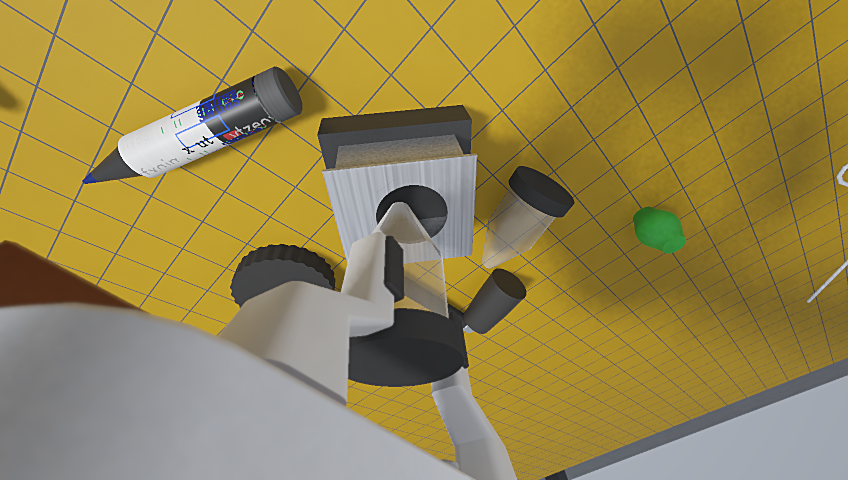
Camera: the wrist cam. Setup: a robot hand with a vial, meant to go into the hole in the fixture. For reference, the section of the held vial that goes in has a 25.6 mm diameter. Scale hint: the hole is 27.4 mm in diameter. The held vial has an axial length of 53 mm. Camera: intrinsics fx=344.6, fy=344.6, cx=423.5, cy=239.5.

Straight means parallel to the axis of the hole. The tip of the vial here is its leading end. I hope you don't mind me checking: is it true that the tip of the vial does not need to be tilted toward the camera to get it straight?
Yes

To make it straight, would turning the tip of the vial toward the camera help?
No

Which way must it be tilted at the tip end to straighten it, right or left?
left

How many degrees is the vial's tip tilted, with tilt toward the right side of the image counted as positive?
5°

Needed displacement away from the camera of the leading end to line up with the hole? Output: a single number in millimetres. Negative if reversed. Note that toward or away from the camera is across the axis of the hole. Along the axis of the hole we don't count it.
10.8

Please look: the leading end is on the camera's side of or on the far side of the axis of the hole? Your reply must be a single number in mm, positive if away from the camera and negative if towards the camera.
-10.8

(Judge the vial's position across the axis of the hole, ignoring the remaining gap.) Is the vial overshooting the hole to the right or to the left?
left
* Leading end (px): (399, 208)
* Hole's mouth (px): (412, 216)
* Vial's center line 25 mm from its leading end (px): (399, 269)
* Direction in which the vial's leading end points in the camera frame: [-0.04, -0.76, 0.65]
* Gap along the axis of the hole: 9.4 mm
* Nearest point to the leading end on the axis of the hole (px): (414, 231)
